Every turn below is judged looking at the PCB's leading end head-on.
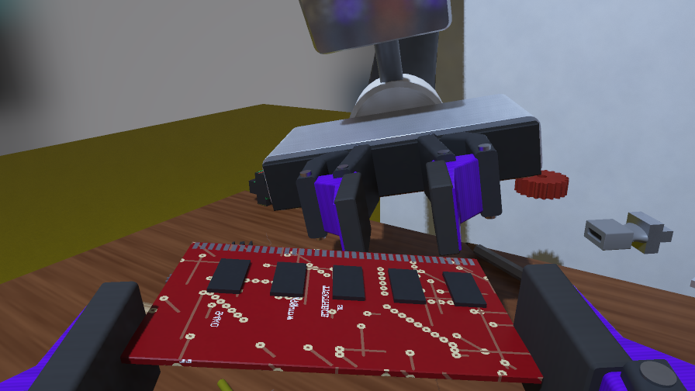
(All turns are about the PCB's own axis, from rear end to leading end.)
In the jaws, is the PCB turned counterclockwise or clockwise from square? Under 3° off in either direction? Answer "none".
Counterclockwise

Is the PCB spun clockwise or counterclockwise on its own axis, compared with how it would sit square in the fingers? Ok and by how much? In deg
Counterclockwise, 5.7°
